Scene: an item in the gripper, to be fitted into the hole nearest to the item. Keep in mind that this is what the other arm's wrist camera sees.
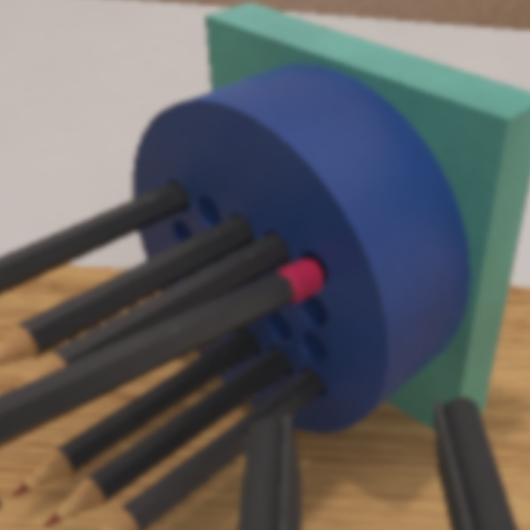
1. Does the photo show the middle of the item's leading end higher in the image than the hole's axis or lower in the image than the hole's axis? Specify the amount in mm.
1.1 mm lower

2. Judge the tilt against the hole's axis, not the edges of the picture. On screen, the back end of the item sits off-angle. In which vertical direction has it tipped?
Up

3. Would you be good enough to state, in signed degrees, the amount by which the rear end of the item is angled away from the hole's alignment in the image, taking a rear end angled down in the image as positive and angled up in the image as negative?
-5°

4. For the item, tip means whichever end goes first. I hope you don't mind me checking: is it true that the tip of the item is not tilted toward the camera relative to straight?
Yes

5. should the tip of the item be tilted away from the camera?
no

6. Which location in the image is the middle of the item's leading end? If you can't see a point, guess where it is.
(312, 274)

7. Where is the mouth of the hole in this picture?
(313, 268)

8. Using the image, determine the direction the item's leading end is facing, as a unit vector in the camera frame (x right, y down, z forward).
[0.60, -0.33, 0.73]

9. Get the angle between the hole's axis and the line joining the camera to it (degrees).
53

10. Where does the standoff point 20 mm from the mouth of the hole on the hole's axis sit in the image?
(257, 303)

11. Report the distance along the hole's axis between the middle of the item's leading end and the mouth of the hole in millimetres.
0.7 mm

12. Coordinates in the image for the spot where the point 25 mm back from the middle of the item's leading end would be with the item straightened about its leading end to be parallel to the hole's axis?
(240, 319)

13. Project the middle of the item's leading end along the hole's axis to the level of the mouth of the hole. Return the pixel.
(314, 273)

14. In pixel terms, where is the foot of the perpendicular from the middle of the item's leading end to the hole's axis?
(311, 270)
